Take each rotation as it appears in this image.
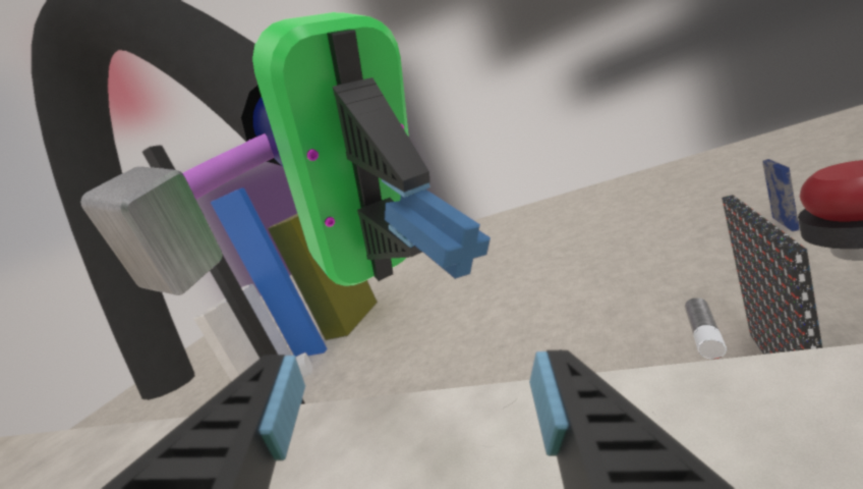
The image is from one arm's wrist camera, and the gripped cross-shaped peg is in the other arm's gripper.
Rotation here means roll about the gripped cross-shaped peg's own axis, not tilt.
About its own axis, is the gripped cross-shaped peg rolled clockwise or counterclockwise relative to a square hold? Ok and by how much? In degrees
13 deg clockwise

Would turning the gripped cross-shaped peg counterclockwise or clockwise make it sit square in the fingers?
counterclockwise
